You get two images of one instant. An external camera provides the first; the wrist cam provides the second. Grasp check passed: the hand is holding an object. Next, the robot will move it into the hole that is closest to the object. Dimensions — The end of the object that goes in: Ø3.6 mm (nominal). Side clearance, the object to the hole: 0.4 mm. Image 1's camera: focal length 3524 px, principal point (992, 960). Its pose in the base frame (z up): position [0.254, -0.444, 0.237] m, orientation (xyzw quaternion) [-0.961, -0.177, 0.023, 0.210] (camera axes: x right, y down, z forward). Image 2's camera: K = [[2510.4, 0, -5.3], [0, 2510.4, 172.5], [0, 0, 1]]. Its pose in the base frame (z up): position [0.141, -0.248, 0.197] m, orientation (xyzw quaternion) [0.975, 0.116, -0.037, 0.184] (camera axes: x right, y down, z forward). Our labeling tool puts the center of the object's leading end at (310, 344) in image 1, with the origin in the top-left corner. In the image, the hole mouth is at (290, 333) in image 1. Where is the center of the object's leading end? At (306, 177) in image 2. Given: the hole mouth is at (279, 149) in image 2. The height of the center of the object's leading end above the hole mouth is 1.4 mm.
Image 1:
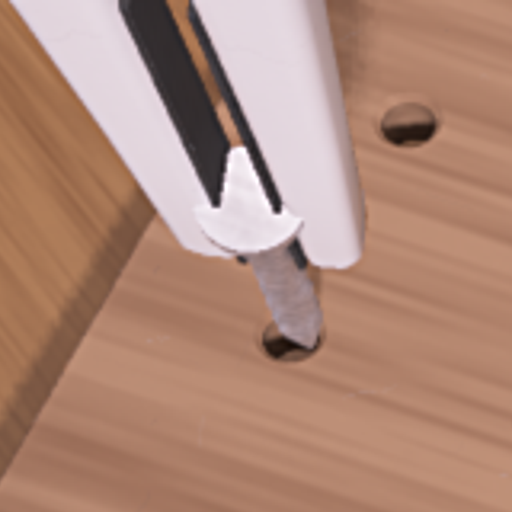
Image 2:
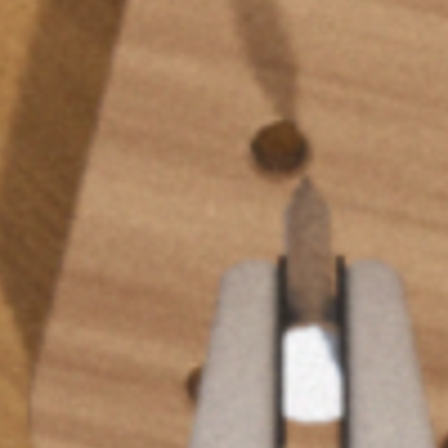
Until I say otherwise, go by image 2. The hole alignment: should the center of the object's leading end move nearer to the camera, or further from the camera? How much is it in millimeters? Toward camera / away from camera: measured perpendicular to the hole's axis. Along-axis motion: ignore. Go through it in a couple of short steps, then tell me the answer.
Image 2: leading end at (306, 177), hole at (279, 149)
Image 1: leading end at (310, 344), hole at (290, 333)
Let g be the gap along the axis, d the offset away from image 2's camera, and s the offset to the right in image 2
s ≈ 2.2 mm
In image 2 it looks 2.1 mm out along the axis: 0.34 g + 0.94 d - 0.01 s = 2.1
In image 1 it looks -1.2 mm out along the axis: 0.58 g - 0.75 d - 0.32 s = -1.2
Solving: g = 1.4 mm, d = 1.7 mm
Answer: 1.7 mm nearer
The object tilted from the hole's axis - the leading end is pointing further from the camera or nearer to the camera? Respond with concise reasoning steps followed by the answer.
Leading end at (306, 177)
20 mm back along its center line: (311, 325)
If it were straight, that would be at (306, 275)
The difference has a component of 52.1 px further from the camera
At about 12.8 px/mm, that's 52.1 / 12.8 = 4.1 mm
Its back end leans asin(4.1 / 20) = 12° that way, so its leading end points nearer to the camera
Answer: nearer
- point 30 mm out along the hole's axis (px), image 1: (224, 83)
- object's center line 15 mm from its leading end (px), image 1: (277, 264)
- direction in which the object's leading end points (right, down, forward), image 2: [0.08, -0.53, 0.84]
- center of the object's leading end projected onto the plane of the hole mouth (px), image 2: (306, 170)
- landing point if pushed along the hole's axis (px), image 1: (313, 355)
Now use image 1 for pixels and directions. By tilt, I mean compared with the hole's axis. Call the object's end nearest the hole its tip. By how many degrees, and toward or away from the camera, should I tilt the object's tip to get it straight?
11 degrees, toward the camera.
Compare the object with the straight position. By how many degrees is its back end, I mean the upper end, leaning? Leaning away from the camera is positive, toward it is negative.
-11°
